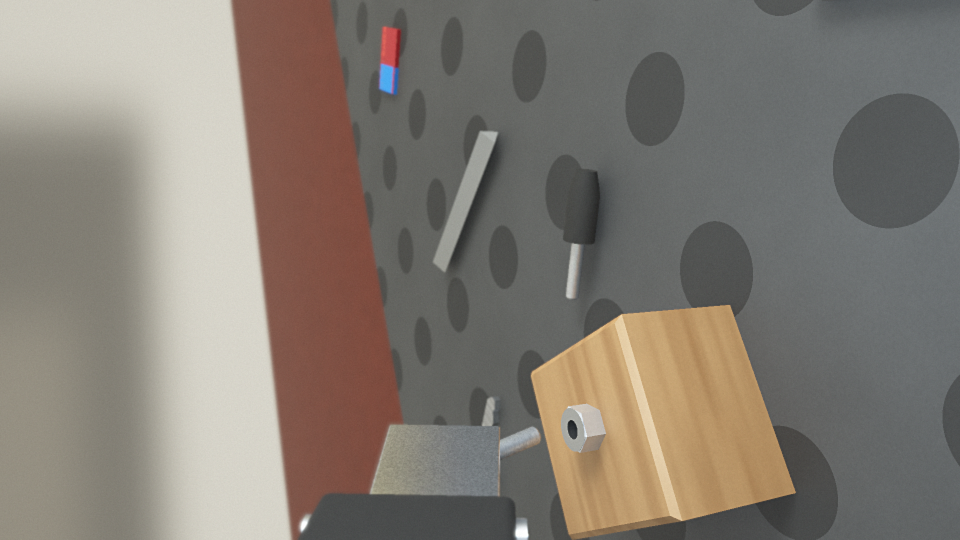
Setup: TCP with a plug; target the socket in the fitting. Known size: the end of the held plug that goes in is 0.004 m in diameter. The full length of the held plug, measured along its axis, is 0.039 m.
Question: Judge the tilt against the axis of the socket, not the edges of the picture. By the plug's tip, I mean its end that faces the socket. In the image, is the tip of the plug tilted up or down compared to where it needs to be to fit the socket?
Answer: up

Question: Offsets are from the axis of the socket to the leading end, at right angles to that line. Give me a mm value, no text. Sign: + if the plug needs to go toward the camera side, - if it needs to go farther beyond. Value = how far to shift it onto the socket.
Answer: 3.4

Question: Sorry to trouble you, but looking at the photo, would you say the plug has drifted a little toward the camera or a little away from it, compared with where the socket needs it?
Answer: away
